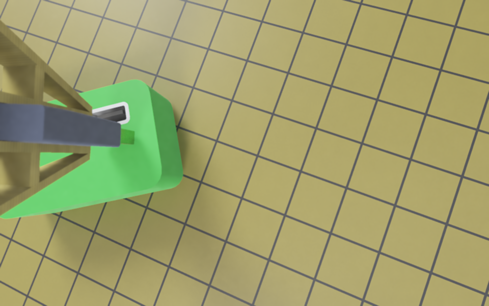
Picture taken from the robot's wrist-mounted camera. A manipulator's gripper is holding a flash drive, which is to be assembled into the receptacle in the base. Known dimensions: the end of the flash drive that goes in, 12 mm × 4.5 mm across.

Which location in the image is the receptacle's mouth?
[108, 116]

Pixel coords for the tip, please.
[116, 137]

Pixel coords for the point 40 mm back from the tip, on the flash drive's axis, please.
[6, 122]

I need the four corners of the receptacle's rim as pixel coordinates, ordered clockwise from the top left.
[90, 113], [124, 104], [126, 119], [92, 128]

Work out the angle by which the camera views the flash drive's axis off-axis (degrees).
28°

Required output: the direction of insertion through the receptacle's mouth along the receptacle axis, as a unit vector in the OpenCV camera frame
[0.14, 0.11, 0.98]

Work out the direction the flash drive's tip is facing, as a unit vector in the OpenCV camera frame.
[0.04, 0.01, 1.00]

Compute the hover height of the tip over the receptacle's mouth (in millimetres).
1.8 mm

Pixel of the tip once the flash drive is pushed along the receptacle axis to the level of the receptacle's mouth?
[120, 138]

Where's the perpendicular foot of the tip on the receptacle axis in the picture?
[105, 115]

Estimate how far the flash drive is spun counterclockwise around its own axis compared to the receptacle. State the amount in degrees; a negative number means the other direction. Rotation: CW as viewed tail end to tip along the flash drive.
-14

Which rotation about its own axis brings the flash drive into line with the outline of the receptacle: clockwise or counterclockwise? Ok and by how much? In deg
counterclockwise, 14°

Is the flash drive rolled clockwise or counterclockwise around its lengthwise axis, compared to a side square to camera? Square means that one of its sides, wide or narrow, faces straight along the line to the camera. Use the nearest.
counterclockwise

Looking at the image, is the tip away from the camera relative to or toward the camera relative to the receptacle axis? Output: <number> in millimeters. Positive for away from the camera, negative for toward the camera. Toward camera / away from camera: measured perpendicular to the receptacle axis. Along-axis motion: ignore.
-6.8

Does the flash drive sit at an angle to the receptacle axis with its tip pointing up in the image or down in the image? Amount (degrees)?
up, 4°

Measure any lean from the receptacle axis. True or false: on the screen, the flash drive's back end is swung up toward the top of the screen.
False

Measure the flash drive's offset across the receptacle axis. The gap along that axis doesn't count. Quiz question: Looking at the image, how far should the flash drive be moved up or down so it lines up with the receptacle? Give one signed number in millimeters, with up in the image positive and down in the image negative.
+5.7 mm

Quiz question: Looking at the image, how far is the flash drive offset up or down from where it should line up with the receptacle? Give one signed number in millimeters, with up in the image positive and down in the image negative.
-5.7 mm

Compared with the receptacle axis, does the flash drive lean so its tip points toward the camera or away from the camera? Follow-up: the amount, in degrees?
away, 7°

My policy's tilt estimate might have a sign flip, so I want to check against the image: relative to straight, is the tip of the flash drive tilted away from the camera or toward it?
The tip is tilted away from the camera.
